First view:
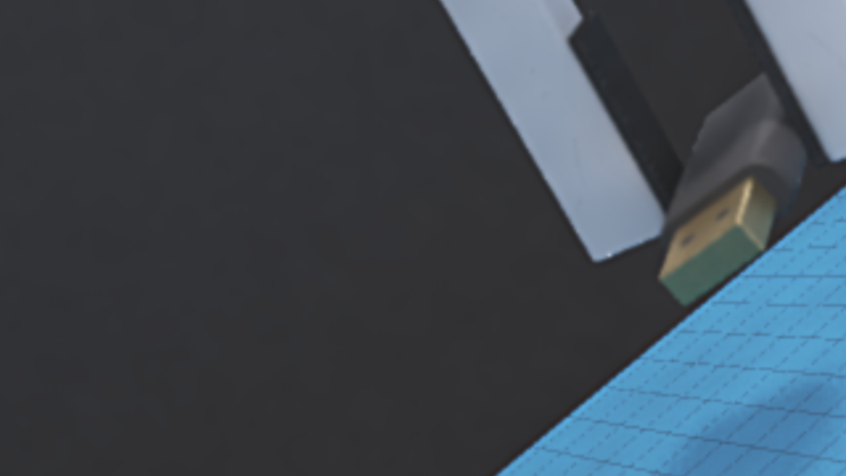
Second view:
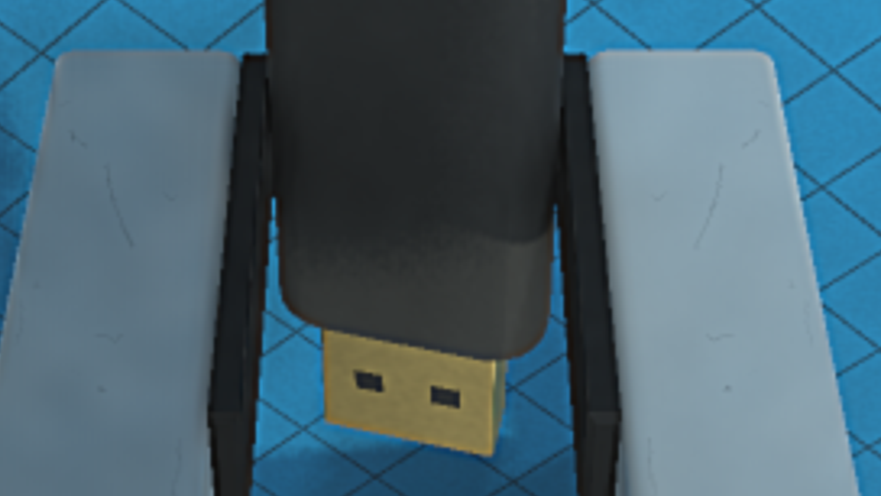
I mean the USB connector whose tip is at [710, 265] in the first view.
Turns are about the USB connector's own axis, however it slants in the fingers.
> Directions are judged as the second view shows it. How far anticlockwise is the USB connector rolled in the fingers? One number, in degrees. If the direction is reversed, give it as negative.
-13
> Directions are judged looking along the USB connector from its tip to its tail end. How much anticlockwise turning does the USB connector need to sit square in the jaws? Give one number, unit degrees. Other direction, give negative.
-13
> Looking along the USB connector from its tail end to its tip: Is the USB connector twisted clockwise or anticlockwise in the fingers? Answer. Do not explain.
clockwise
